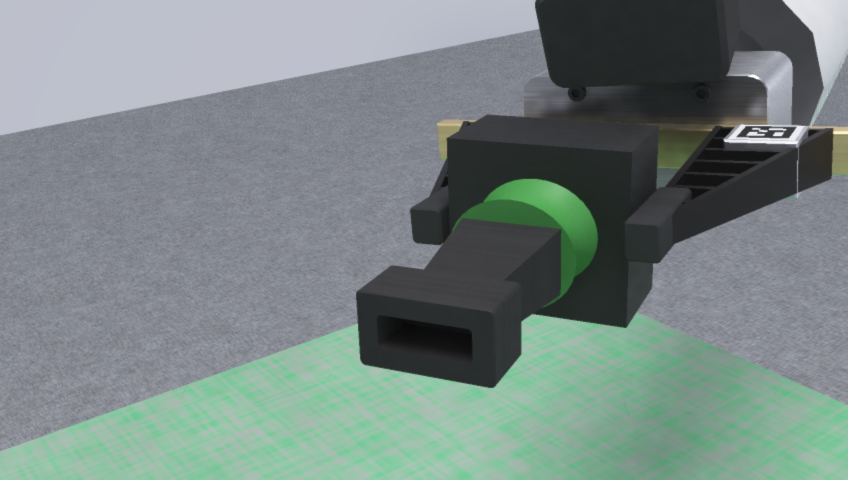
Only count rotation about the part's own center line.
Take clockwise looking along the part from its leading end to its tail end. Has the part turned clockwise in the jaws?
Yes
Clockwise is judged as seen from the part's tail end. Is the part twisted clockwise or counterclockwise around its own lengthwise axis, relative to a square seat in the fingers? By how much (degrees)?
Counterclockwise, 3°
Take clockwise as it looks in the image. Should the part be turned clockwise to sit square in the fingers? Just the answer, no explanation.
No
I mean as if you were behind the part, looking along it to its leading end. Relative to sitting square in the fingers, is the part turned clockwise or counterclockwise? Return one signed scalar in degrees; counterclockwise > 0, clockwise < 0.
3
